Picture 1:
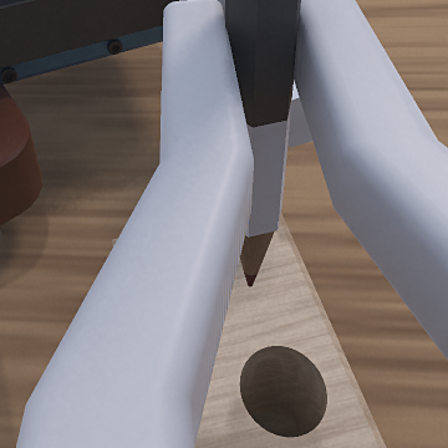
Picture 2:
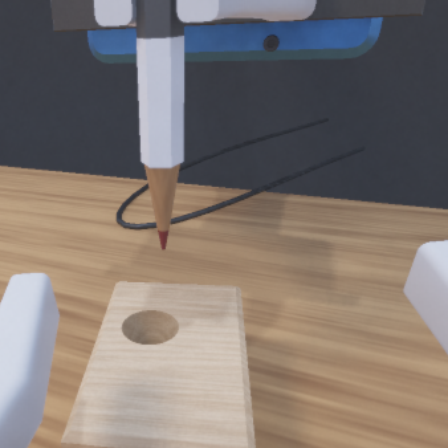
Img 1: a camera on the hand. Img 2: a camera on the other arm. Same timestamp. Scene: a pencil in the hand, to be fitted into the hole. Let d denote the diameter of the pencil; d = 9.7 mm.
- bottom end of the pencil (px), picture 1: (250, 284)
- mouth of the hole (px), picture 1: (282, 389)
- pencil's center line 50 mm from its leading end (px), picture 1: (259, 93)
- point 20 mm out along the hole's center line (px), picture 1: (289, 343)
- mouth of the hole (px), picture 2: (150, 326)
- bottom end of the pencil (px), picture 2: (163, 249)
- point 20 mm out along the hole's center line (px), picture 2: (147, 268)
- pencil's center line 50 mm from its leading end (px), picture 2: (160, 28)
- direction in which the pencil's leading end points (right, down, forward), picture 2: [0.05, 0.87, 0.48]
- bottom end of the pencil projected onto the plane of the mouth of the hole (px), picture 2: (165, 343)
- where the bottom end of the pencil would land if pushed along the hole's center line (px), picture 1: (245, 358)

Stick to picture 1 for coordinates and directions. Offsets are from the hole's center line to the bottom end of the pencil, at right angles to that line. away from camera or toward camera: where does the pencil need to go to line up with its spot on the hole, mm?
toward camera, 4 mm

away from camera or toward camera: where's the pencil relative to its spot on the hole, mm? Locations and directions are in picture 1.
away from camera, 4 mm

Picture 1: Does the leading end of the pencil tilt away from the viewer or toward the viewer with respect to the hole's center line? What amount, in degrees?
0°

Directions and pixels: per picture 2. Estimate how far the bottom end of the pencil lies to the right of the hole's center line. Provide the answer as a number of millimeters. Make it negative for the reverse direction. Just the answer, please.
4

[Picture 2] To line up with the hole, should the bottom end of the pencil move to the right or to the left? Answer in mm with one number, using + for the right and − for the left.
-4
